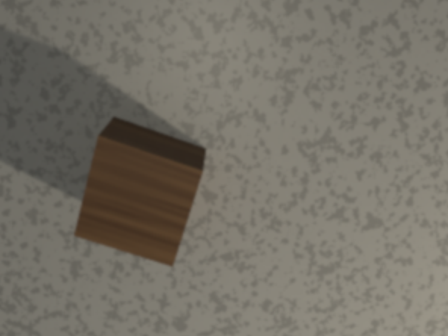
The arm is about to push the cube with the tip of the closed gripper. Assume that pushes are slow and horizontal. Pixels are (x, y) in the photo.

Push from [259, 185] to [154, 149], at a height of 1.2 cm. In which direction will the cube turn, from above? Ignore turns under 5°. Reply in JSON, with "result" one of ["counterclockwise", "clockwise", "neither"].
{"result": "counterclockwise"}
